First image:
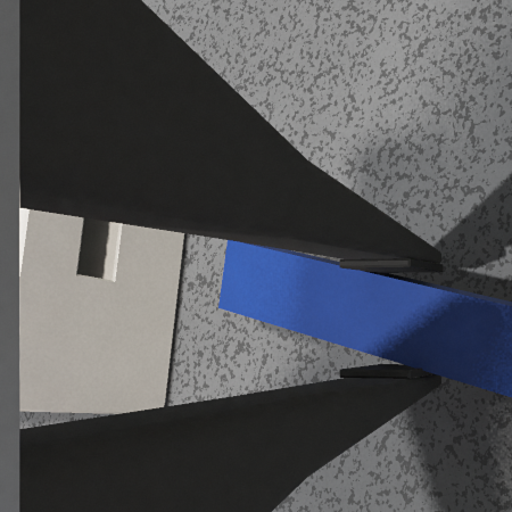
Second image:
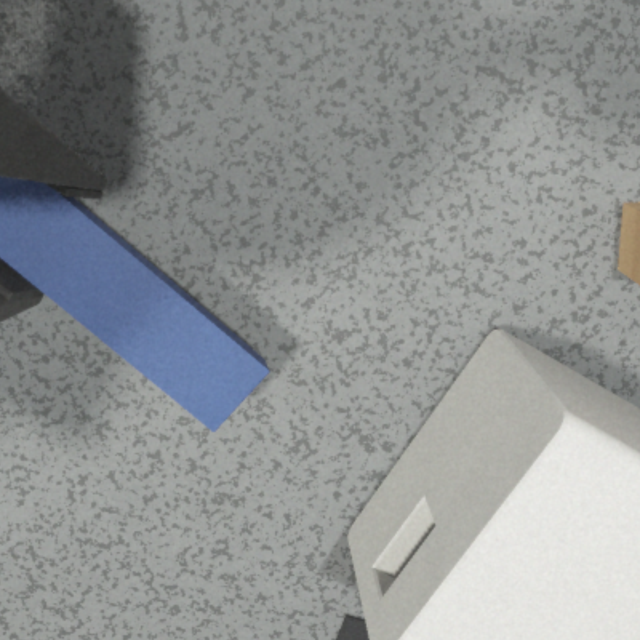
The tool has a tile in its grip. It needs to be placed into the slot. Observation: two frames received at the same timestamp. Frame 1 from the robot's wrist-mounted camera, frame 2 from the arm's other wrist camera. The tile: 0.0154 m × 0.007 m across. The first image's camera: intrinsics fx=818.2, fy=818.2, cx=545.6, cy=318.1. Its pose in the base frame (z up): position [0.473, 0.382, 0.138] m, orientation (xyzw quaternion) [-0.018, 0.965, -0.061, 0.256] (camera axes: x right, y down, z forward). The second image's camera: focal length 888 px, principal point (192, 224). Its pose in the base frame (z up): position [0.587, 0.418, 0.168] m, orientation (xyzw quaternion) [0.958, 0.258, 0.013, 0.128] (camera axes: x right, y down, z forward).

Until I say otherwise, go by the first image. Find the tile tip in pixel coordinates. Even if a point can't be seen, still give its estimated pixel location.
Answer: (235, 274)
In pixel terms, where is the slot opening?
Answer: (100, 242)
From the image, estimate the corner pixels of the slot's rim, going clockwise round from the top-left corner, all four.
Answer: (87, 203), (121, 211), (113, 280), (78, 274)
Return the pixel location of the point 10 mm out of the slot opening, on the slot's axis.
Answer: (126, 240)
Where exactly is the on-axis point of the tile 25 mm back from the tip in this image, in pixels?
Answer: (312, 295)
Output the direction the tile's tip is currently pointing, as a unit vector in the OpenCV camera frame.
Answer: [-0.84, -0.20, 0.51]
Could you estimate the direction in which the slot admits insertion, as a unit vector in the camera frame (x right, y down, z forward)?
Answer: [-0.87, 0.00, 0.50]
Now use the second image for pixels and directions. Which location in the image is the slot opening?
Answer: (402, 547)
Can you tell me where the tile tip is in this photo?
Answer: (240, 395)
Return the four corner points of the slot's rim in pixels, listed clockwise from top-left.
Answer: (423, 498), (433, 525), (380, 597), (373, 567)
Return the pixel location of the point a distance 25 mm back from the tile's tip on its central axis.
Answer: (138, 310)
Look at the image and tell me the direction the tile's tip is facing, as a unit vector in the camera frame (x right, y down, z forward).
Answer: [0.75, 0.65, 0.14]
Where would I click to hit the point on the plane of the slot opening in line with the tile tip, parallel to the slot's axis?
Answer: (415, 491)
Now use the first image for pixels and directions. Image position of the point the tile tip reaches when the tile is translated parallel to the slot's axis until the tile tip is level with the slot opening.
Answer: (129, 278)
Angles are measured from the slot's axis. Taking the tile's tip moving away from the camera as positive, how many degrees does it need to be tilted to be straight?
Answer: -3°
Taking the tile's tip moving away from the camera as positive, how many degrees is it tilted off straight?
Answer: 3°
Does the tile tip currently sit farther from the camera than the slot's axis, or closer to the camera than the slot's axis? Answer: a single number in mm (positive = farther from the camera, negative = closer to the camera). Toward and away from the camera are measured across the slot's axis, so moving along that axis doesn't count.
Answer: 7
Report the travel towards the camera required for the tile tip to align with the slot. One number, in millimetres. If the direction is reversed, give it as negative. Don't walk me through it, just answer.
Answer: 7
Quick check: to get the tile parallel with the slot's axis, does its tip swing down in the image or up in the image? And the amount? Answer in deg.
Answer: 11° down
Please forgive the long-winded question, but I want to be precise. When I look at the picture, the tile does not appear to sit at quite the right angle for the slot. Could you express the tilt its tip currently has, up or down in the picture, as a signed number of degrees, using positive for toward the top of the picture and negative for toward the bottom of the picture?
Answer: +11°
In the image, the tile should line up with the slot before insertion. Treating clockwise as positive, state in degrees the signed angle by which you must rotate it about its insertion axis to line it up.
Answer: +7°
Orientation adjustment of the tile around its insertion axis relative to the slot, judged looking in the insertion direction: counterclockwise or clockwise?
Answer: clockwise
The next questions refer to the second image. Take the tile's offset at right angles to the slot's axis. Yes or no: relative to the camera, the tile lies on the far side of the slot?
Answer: Yes
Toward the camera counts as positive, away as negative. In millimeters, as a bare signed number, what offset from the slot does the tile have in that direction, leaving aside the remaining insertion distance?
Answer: -5
